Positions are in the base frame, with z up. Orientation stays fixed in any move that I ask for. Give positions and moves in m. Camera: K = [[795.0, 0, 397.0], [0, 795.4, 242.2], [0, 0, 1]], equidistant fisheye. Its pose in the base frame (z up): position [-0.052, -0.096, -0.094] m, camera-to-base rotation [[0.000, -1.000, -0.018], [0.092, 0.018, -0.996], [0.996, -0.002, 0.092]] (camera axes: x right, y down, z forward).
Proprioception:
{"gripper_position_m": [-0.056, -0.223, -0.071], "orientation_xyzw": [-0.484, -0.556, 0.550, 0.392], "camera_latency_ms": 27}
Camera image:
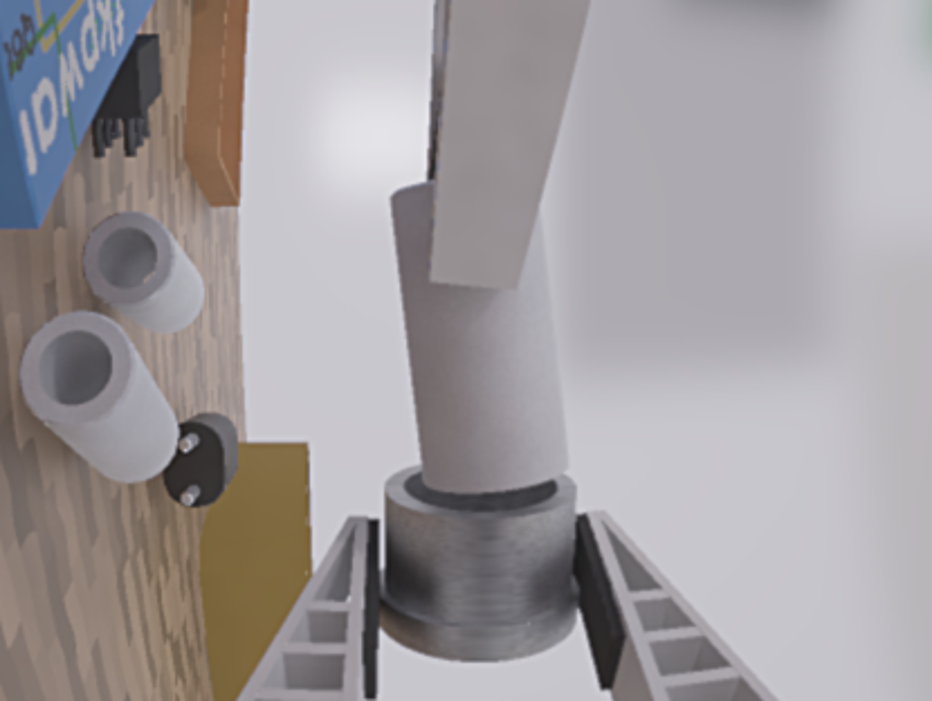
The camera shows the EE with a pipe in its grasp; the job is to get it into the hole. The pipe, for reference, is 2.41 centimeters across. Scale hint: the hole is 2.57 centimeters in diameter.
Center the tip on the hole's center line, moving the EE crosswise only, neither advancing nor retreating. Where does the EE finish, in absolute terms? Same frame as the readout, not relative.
[-0.056, -0.224, -0.073]
